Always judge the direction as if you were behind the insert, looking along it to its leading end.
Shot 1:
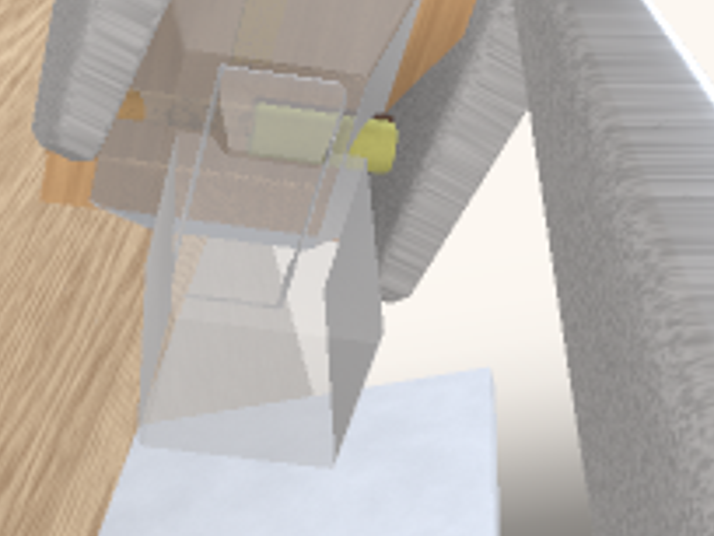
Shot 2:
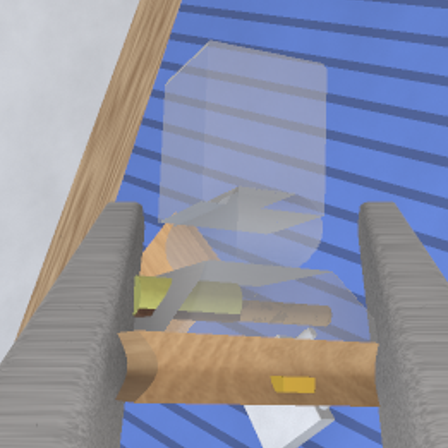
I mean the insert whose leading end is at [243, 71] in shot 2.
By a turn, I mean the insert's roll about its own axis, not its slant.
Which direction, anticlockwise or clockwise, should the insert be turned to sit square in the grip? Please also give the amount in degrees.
Anticlockwise, 24°
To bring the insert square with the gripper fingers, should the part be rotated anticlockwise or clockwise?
Anticlockwise
